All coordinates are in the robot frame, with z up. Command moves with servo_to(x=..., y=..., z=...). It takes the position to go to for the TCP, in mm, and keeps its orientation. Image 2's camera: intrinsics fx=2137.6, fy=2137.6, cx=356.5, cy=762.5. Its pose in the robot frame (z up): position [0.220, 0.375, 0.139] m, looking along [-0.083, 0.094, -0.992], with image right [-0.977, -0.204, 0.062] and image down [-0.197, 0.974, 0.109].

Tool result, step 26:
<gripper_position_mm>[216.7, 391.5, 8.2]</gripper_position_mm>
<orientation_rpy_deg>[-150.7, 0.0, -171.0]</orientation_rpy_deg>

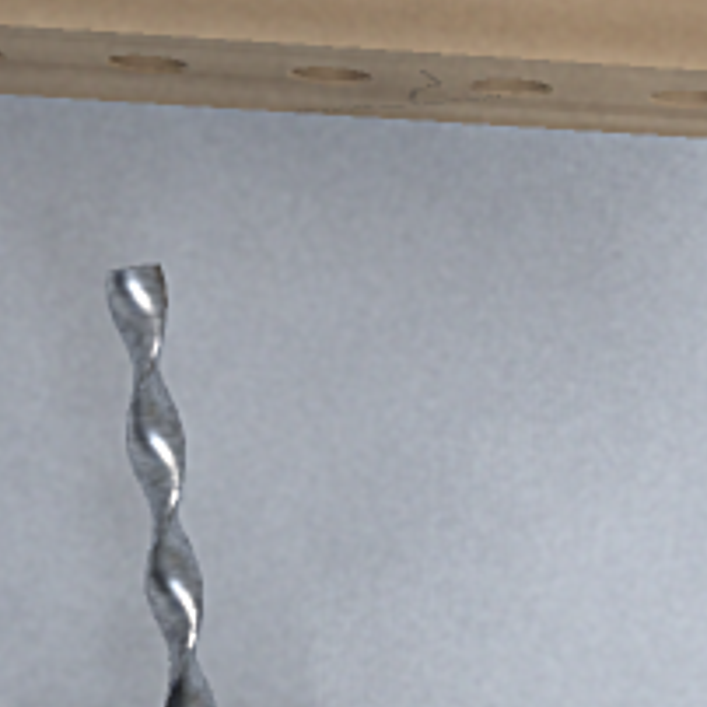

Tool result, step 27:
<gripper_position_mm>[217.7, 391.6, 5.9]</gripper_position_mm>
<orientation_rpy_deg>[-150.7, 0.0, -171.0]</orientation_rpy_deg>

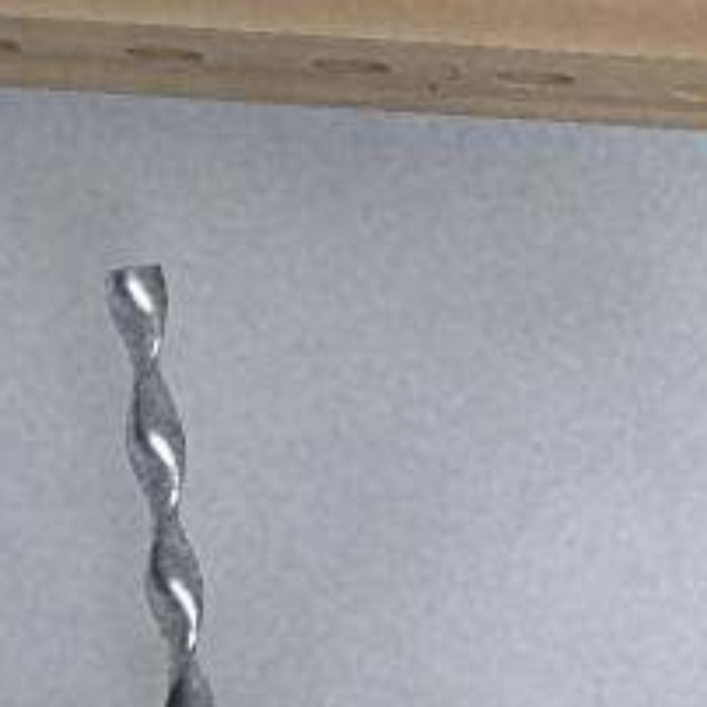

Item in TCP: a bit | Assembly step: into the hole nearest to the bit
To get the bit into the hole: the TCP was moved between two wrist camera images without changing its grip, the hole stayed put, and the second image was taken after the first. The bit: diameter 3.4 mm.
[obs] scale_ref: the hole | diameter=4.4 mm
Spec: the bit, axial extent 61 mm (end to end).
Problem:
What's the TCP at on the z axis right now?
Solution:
5.9
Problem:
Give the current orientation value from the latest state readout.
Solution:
[-150.7, 0.0, -171.0]
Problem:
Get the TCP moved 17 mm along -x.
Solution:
servo_to(x=200.7, y=391.6, z=5.9)
